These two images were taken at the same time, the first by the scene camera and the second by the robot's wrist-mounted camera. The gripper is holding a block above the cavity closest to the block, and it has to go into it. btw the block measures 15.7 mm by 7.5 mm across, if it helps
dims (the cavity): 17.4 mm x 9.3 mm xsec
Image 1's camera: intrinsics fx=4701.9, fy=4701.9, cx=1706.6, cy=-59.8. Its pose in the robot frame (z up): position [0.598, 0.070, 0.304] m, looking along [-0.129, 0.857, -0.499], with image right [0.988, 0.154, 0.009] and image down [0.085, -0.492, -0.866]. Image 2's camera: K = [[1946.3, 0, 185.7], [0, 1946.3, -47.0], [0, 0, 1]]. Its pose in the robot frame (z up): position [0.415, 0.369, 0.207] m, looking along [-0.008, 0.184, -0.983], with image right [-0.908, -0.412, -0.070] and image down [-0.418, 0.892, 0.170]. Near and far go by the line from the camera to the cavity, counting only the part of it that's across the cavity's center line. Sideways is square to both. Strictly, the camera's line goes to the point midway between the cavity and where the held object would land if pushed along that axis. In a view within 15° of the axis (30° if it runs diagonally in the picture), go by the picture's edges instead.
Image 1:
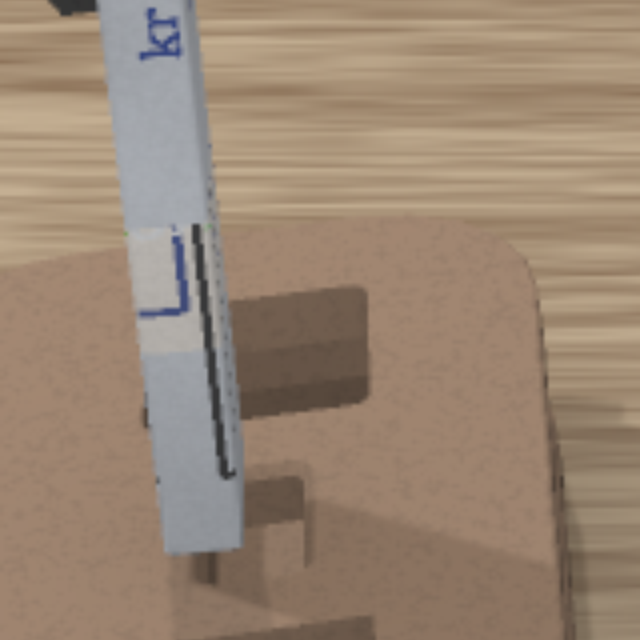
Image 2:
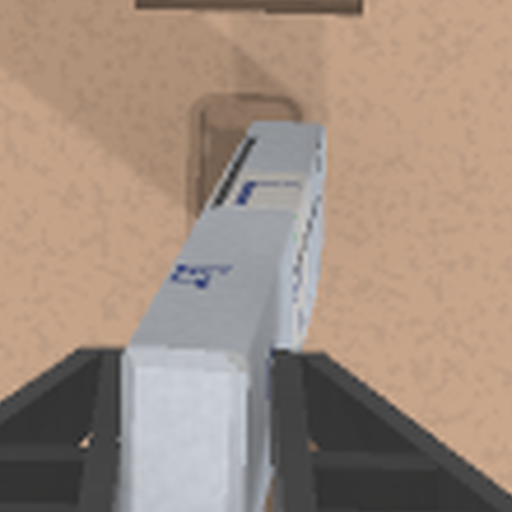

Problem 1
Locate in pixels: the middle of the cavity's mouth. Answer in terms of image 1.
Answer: [255, 521]

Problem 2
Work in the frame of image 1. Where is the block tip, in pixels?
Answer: [205, 507]

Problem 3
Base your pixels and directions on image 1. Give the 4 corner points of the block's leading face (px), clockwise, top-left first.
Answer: [175, 464], [236, 459], [236, 550], [174, 556]

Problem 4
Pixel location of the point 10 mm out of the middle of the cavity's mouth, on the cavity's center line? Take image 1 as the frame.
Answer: [240, 440]

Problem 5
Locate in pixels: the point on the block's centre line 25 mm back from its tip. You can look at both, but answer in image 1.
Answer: [183, 311]

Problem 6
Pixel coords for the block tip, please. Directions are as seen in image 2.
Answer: [286, 197]

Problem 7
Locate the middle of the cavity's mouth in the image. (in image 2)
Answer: [243, 188]

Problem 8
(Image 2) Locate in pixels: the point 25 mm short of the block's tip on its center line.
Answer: [264, 256]

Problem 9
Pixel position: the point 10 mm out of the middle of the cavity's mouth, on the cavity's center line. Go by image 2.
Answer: [239, 217]

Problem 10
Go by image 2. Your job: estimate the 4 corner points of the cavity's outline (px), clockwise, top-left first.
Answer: [199, 103], [292, 106], [287, 271], [196, 268]

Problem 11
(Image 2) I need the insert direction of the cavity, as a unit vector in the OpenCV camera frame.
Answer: [0.07, -0.17, 0.98]

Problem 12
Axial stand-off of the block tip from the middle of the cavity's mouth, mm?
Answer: 3 mm

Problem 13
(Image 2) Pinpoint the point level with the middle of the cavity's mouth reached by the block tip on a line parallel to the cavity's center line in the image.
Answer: [287, 190]

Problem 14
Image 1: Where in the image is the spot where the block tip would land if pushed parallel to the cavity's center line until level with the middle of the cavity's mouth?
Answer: [209, 527]

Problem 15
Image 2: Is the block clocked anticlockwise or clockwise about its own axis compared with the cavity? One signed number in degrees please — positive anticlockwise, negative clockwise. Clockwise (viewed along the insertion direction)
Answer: 0

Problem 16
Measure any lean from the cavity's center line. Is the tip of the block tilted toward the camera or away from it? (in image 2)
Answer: away

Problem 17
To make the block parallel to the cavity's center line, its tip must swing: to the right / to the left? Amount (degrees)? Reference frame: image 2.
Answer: 4 degrees left

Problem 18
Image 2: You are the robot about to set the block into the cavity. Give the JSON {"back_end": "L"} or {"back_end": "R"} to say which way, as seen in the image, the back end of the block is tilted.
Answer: {"back_end": "L"}
